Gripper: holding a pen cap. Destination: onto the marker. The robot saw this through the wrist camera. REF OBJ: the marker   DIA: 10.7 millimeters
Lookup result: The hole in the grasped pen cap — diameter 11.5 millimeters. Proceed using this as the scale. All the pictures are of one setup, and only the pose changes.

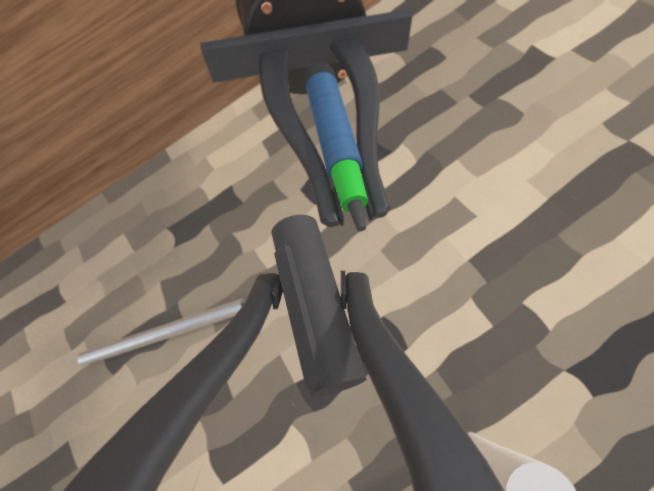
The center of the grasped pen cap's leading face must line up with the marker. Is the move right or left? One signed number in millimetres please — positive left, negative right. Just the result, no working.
-21
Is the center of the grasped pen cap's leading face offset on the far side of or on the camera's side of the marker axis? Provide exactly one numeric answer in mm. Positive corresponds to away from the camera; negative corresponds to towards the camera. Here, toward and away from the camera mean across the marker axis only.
-11
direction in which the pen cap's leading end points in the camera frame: [-0.27, -0.84, 0.47]

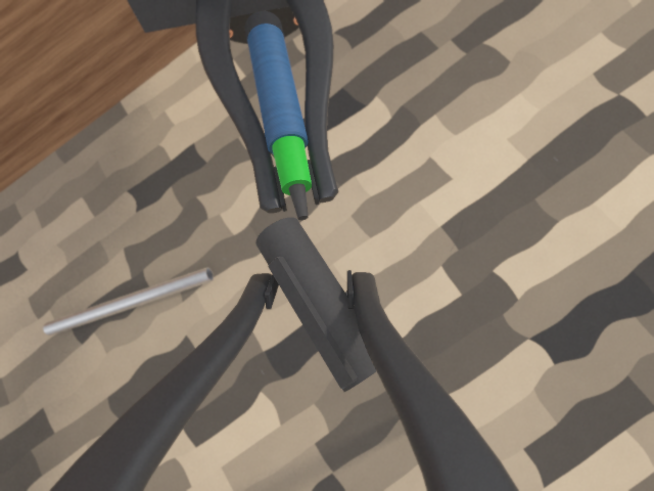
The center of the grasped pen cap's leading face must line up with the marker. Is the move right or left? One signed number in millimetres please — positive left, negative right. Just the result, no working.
-9
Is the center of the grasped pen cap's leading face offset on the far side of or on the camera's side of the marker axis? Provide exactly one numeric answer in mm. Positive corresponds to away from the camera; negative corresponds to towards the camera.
+1
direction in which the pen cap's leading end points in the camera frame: [-0.53, -0.80, 0.29]

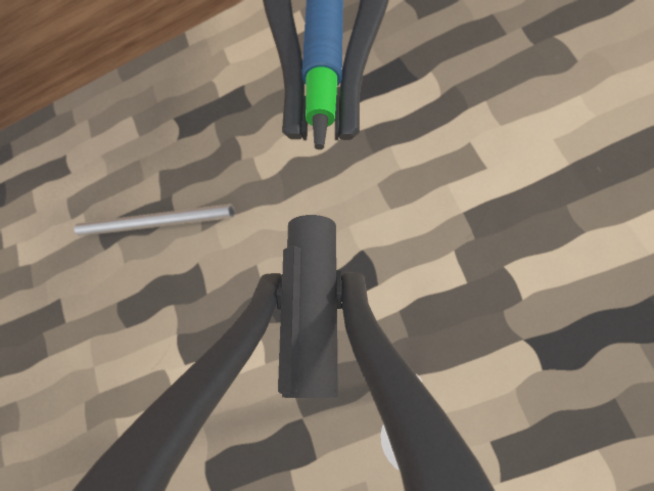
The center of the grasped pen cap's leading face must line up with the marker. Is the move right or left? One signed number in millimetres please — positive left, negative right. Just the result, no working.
-1
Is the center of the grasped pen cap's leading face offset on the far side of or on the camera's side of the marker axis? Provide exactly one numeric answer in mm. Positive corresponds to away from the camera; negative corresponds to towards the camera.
+4
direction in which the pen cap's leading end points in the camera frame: [-0.01, -0.94, 0.34]

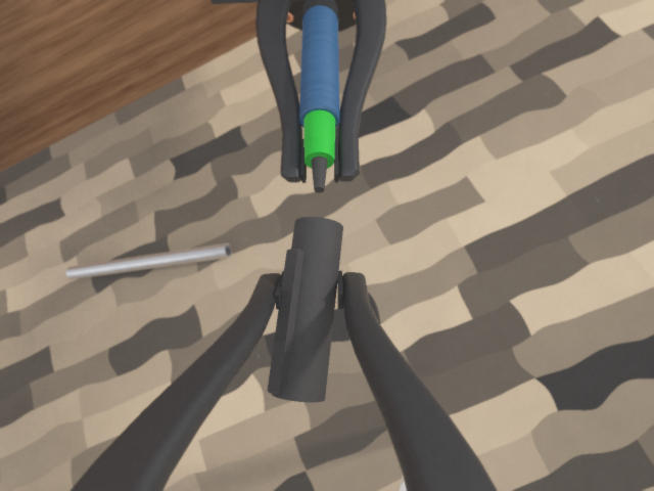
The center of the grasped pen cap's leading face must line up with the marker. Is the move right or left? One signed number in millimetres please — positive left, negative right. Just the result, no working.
0
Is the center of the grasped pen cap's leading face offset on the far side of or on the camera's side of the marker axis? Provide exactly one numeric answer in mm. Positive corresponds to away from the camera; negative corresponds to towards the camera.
+2
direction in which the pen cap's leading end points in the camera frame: [0.11, -0.97, 0.22]
